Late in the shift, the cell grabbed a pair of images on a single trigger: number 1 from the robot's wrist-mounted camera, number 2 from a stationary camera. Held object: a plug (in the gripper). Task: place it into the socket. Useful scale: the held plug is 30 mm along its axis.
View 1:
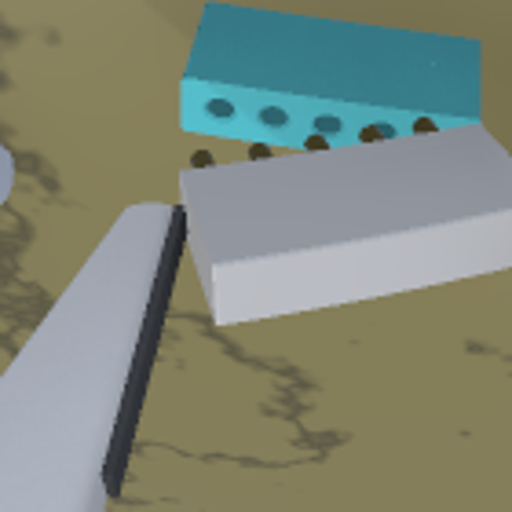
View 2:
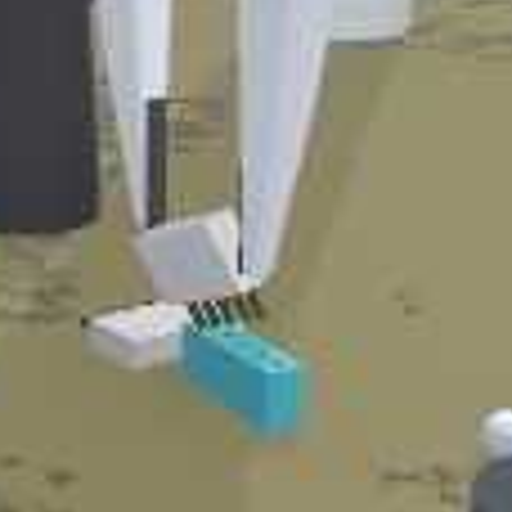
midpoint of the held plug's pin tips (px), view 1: (314, 143)
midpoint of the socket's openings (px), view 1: (327, 126)
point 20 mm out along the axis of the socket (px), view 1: (310, 235)
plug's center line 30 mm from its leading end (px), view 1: (389, 265)
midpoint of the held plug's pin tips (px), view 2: (232, 322)
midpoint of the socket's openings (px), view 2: (242, 343)
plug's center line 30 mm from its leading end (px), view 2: (180, 224)
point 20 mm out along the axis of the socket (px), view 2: (243, 273)
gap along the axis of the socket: 7.1 mm
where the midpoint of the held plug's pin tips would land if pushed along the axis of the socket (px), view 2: (232, 347)
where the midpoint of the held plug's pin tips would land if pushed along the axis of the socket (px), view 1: (320, 106)

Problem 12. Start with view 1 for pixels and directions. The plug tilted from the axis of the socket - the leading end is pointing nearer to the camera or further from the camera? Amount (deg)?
further, 21°

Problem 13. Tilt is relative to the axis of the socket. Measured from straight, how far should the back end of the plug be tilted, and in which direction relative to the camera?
21°, away from the camera

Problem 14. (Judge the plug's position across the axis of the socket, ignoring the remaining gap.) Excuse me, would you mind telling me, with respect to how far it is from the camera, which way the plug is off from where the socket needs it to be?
Too near the camera

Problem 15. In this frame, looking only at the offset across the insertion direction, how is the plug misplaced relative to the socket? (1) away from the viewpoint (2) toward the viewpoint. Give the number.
2

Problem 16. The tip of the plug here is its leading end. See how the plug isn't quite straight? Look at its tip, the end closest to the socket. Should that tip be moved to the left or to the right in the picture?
Right

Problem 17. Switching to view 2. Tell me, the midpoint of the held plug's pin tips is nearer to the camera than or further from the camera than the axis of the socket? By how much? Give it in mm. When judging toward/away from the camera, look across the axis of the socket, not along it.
nearer, 3.3 mm

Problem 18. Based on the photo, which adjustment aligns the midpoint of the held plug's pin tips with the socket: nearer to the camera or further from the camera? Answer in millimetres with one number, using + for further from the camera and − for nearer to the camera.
3.3
